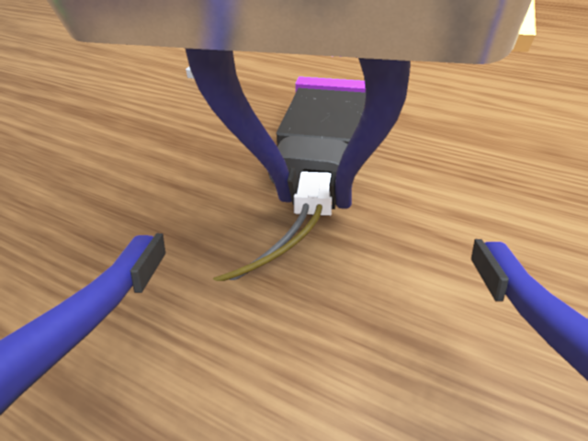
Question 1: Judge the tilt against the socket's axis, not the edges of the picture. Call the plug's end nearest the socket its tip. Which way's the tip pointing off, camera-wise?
Away from the camera.
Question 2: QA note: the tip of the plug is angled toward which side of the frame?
Left
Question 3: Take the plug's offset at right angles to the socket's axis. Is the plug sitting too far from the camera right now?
No
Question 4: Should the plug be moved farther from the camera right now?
Yes
